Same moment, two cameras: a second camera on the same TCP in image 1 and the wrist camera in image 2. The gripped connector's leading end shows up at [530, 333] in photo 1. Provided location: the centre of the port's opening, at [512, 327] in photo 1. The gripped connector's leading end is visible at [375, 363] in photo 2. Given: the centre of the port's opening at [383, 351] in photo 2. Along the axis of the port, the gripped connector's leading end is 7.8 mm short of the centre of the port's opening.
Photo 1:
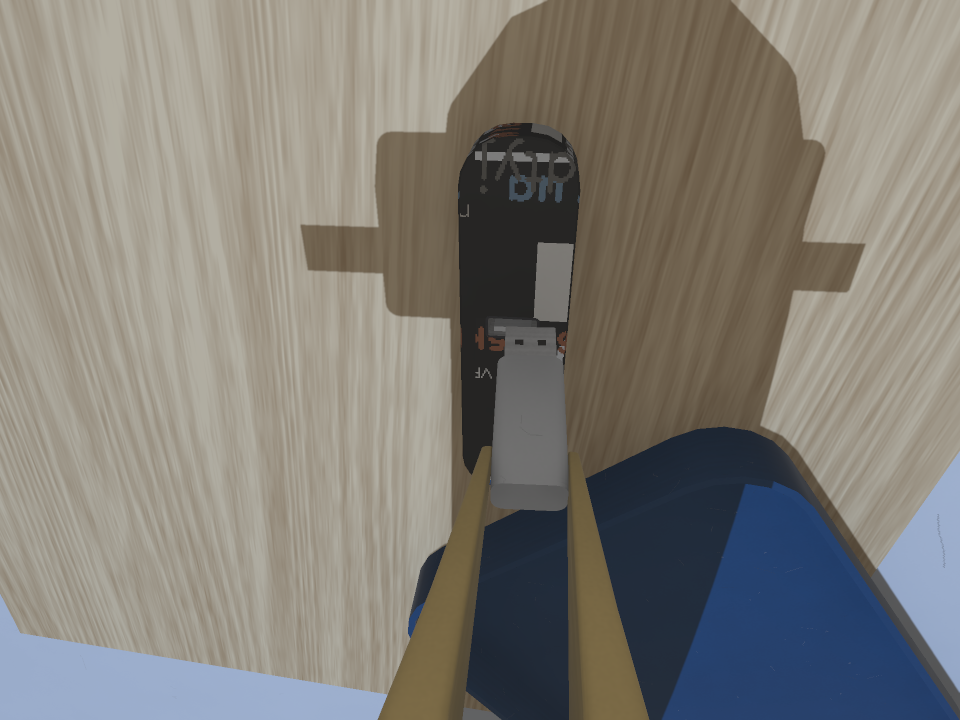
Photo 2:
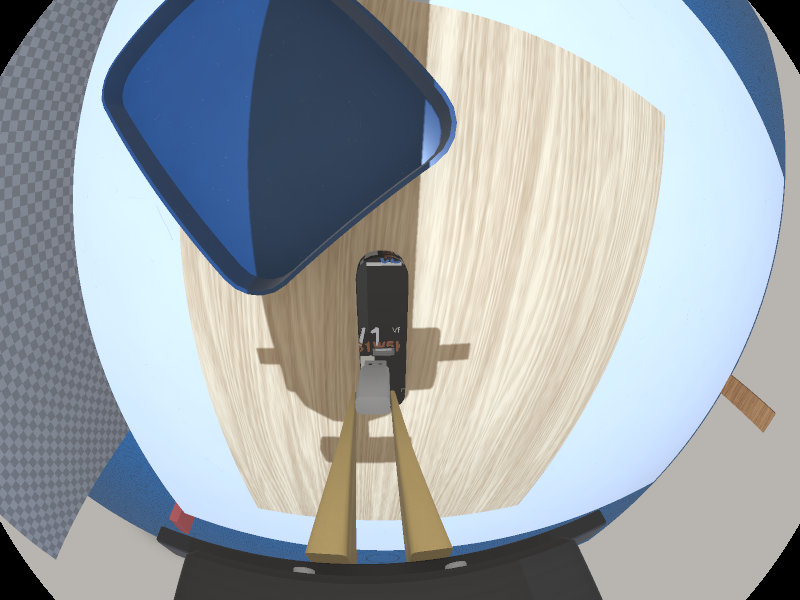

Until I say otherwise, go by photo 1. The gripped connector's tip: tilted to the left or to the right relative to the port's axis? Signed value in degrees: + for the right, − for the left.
-3
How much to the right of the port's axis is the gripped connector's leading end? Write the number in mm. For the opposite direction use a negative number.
5
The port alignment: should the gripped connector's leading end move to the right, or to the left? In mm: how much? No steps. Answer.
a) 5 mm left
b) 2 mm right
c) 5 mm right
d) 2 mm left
a
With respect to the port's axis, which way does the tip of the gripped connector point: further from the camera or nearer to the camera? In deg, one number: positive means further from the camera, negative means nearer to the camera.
-12
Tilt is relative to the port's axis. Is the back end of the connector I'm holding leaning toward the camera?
No.
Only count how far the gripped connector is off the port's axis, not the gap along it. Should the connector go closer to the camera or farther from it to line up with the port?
Farther
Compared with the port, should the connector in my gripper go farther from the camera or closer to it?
It should go farther from the camera.
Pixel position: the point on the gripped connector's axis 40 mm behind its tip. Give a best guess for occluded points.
[529, 469]
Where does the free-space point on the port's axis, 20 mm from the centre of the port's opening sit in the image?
[506, 369]
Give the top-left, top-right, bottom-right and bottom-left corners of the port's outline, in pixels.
[488, 317], [537, 320], [536, 337], [487, 335]
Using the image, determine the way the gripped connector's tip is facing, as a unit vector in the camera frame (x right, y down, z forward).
[0.06, -0.70, 0.71]
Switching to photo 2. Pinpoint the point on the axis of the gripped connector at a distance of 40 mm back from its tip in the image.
[373, 398]
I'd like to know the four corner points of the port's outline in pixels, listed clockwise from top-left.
[372, 348], [394, 347], [394, 355], [372, 355]
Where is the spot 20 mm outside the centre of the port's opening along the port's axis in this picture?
[385, 372]
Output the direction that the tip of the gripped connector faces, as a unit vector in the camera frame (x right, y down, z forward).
[-0.05, -0.17, 0.98]
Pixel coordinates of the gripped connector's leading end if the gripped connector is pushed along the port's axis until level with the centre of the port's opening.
[375, 356]
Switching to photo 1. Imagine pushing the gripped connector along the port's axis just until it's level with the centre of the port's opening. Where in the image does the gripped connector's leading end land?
[531, 318]
